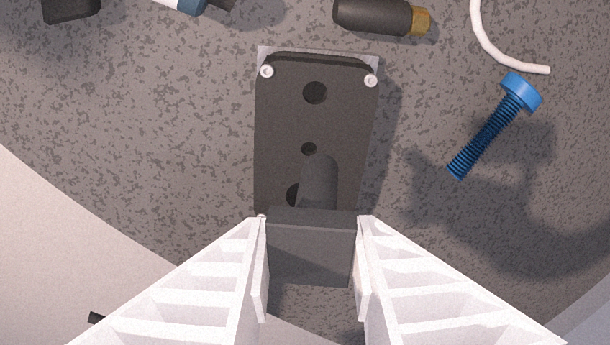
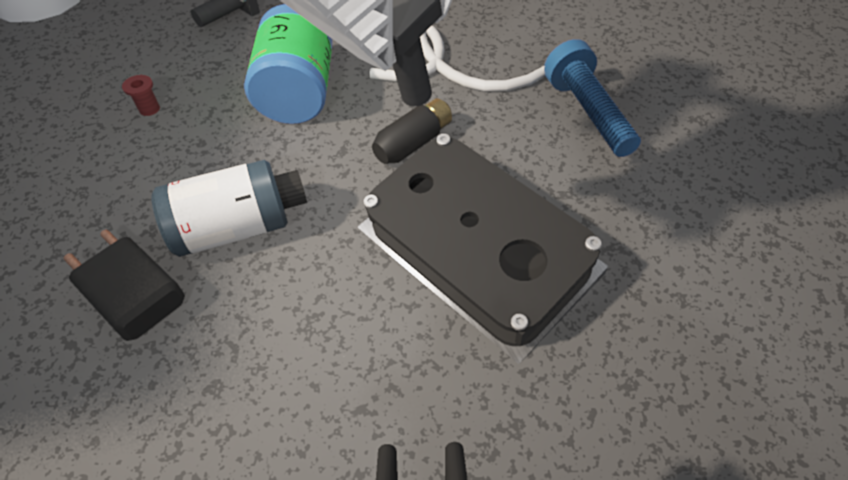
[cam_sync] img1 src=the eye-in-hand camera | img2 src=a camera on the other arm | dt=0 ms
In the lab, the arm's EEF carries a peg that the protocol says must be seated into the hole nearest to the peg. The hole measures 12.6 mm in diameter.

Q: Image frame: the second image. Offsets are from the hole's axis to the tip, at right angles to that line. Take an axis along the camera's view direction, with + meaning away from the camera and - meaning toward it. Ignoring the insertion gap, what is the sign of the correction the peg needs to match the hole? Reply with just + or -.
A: +
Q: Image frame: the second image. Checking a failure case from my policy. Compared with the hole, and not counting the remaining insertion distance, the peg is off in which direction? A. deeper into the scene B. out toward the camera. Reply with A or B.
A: B
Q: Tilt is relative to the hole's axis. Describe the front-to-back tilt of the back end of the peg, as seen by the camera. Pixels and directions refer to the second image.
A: Leaning toward the camera
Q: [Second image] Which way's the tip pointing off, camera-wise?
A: Away from the camera.
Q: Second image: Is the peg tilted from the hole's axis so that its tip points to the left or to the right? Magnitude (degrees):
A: 4.6 degrees right
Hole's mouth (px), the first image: (315, 93)
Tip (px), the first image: (320, 168)
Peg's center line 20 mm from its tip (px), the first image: (316, 204)
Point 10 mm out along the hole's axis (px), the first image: (315, 100)
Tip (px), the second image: (416, 94)
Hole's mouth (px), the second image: (420, 182)
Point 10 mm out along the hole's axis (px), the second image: (419, 170)
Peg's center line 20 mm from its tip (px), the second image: (407, 57)
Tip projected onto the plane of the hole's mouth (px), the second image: (429, 187)
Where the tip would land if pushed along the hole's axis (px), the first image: (315, 102)
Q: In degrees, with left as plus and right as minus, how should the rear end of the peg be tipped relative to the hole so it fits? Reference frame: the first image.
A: -5.7°
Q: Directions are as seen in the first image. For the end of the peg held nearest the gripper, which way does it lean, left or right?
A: left
